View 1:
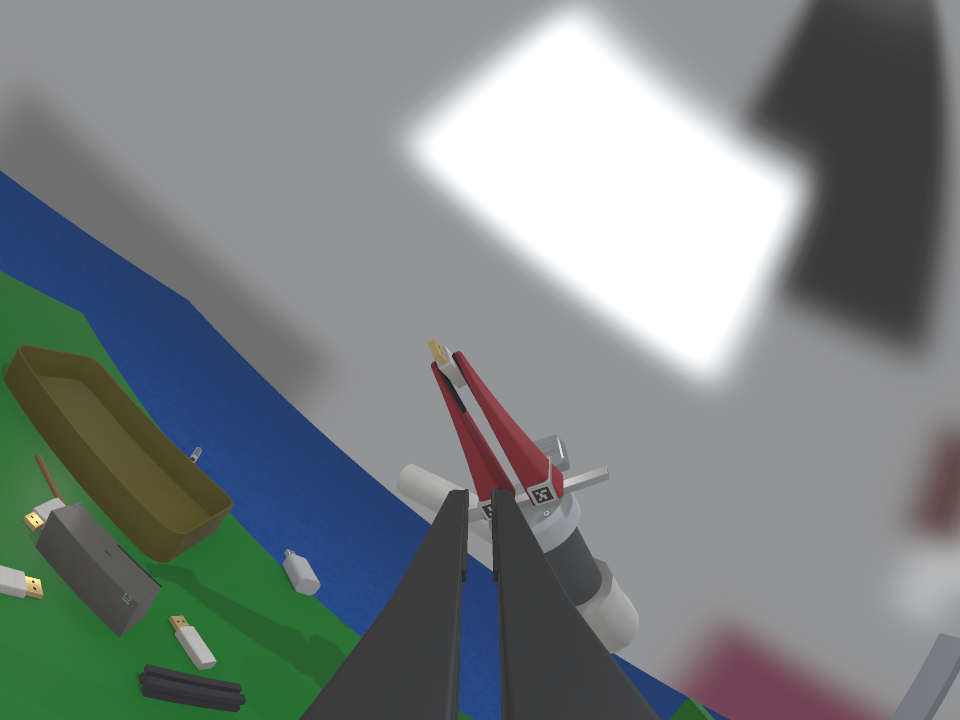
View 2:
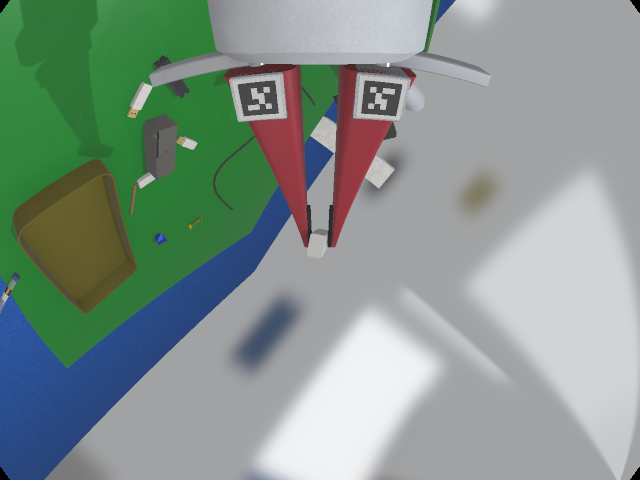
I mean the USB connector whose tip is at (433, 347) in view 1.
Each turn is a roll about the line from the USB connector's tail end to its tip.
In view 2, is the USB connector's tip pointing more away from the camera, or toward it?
Away
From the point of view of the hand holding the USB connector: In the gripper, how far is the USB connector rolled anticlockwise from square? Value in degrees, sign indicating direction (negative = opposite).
-11.0
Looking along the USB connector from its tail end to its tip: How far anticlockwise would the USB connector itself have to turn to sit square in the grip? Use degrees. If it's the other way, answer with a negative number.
11.0
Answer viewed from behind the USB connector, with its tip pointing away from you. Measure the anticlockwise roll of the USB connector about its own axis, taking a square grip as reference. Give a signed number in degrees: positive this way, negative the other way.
-11.0
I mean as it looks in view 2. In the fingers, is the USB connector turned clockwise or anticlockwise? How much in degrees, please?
Clockwise, 11.0°
